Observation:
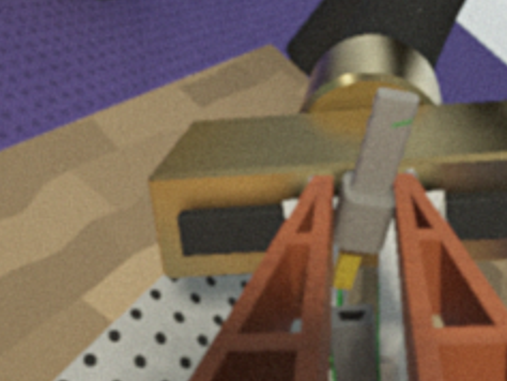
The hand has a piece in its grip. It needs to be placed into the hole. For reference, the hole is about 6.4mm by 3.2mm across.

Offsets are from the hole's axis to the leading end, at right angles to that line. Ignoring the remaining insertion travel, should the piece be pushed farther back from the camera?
Yes.

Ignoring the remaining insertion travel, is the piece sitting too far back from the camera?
No.

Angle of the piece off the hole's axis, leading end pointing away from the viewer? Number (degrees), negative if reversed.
9.4

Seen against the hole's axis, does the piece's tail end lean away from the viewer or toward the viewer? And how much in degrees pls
Toward, 9.4°

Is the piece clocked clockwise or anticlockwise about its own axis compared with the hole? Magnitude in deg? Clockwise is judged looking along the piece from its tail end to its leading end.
Hard to tell from this view: somewhere between 3.0° anticlockwise and 33.0° anticlockwise. I'd look again from closer, or from another side.

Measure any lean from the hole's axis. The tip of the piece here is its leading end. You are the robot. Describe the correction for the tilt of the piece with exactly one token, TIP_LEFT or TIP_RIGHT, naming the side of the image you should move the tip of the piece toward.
TIP_RIGHT
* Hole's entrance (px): (351, 315)
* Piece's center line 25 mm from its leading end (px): (367, 199)
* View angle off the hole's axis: 50.0°
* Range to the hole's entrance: 16.7 cm
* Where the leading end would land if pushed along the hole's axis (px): (346, 324)
